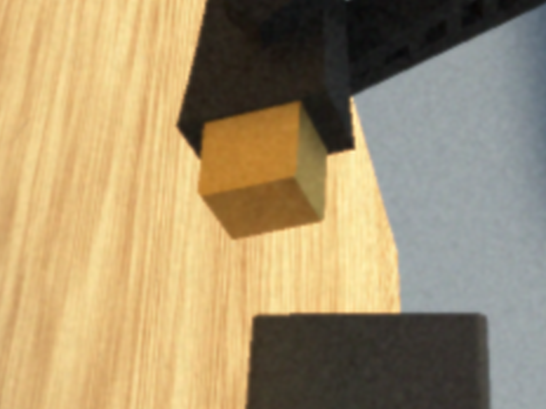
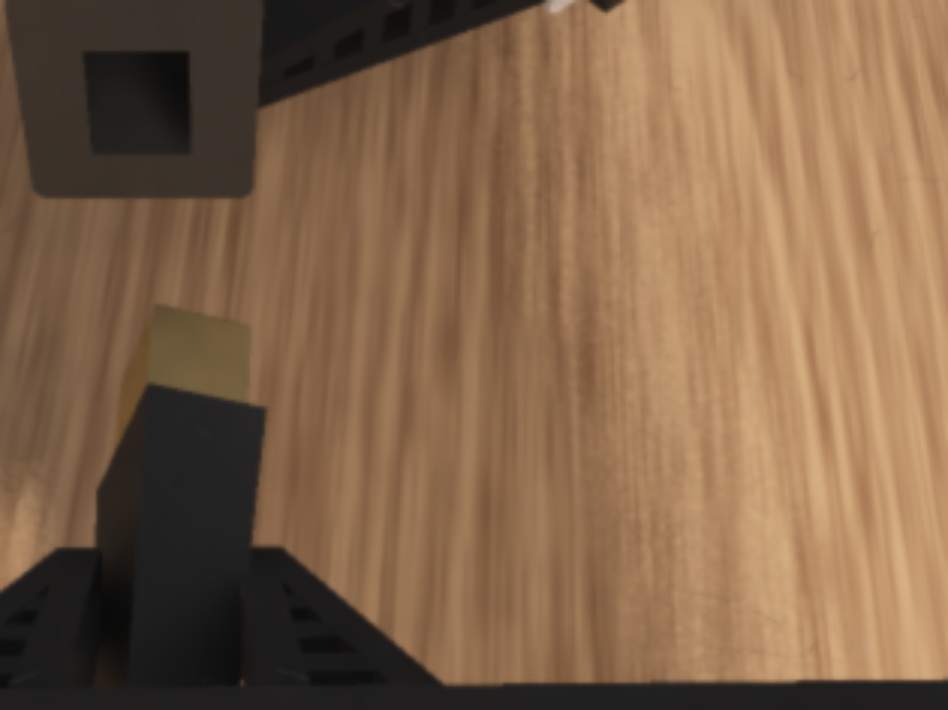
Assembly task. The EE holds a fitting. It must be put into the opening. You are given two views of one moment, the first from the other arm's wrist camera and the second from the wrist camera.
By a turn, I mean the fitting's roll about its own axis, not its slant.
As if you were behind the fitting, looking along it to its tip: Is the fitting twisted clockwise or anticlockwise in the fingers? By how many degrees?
16° clockwise

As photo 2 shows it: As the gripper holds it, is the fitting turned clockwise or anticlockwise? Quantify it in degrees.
16° clockwise

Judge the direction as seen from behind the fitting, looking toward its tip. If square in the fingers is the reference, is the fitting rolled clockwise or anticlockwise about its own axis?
Clockwise

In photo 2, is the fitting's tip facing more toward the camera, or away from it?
Away

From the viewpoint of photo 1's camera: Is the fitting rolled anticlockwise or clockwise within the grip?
Anticlockwise
